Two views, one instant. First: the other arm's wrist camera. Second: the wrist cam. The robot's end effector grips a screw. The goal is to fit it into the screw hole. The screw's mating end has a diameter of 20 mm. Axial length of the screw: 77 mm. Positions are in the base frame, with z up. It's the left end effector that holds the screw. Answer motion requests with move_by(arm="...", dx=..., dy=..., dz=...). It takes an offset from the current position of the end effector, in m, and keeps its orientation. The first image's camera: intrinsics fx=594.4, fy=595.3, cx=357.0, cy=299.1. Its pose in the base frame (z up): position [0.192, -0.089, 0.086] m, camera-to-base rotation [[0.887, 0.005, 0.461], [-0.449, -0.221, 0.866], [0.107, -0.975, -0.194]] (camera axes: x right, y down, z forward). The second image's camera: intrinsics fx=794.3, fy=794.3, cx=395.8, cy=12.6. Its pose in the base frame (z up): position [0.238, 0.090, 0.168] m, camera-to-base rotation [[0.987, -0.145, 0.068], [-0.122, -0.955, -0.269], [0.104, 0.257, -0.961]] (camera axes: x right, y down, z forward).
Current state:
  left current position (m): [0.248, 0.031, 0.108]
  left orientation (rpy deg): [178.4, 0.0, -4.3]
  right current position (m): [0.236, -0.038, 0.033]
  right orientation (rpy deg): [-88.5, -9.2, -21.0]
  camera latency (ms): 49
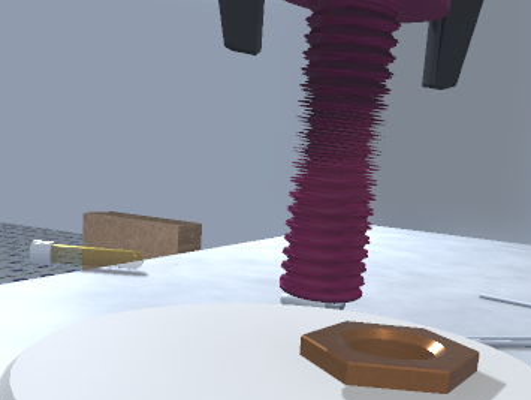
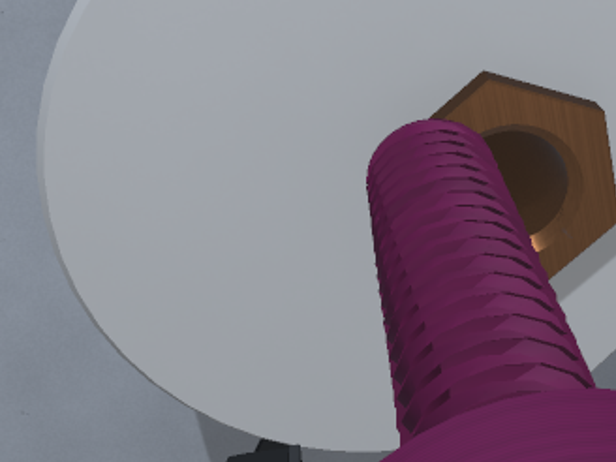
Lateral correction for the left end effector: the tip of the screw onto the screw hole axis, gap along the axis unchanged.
move_by(arm="left", dx=0.014, dy=-0.011, dz=0.000)
